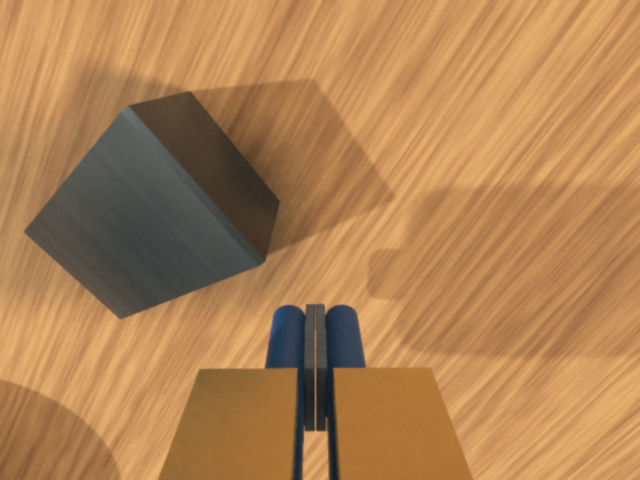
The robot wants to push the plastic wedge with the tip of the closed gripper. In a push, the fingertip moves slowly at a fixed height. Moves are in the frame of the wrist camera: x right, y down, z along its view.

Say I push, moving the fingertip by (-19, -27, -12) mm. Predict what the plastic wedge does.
It slides, and turns counterclockwise by about 20° (seen from above).
